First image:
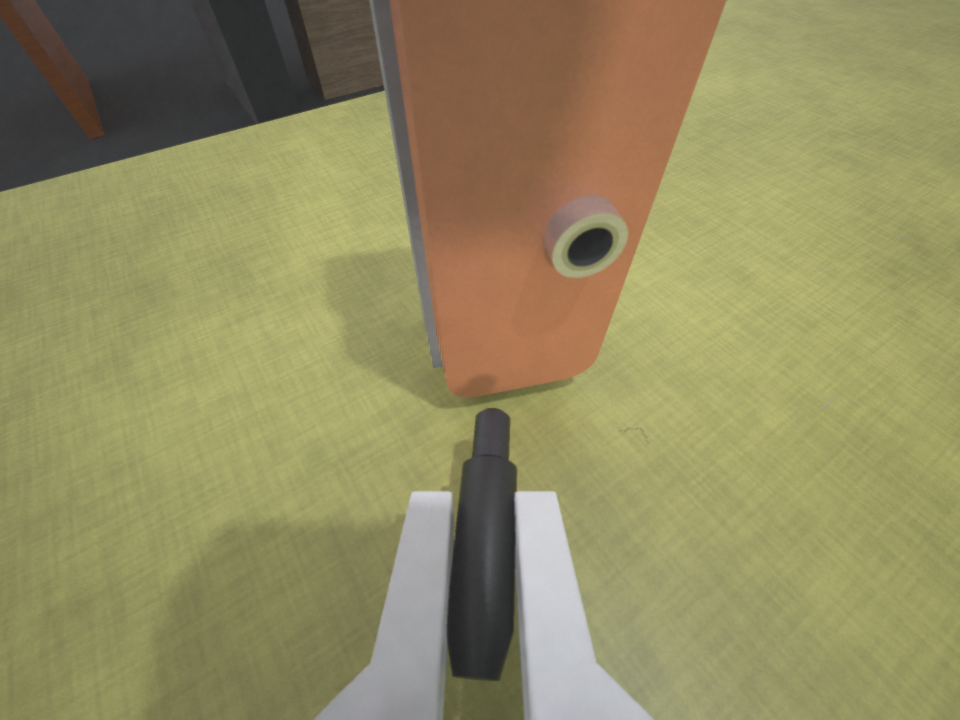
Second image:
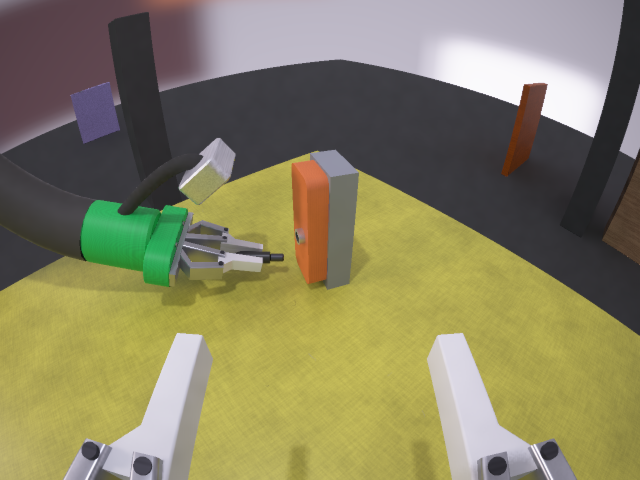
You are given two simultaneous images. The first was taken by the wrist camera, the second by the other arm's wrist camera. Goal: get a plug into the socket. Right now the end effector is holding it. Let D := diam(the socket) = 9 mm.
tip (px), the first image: (493, 414)
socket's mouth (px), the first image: (590, 247)
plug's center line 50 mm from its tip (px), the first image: (476, 669)
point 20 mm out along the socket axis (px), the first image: (636, 326)
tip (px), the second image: (283, 257)
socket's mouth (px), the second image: (297, 236)
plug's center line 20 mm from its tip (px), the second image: (264, 257)
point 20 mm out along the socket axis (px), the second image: (275, 241)
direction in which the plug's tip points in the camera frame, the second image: [1.00, 0.01, 0.08]
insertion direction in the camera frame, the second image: [0.94, -0.21, 0.28]
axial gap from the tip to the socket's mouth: 9.4 mm
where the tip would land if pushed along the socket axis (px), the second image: (292, 255)
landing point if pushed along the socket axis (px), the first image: (484, 382)
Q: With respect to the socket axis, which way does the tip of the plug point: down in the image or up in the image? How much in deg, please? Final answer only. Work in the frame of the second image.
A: down, 13 deg
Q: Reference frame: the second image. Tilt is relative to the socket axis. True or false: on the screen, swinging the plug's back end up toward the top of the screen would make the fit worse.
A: True
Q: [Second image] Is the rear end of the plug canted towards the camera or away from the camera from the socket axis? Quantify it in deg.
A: away, 11 deg
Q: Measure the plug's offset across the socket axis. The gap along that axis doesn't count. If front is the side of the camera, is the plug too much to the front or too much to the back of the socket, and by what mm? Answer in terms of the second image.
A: Too much to the back, 40.8 mm.
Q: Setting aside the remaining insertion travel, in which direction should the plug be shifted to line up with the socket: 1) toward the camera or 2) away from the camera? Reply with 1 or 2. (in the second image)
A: 1
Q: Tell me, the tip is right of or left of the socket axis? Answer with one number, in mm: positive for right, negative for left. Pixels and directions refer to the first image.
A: -31.5
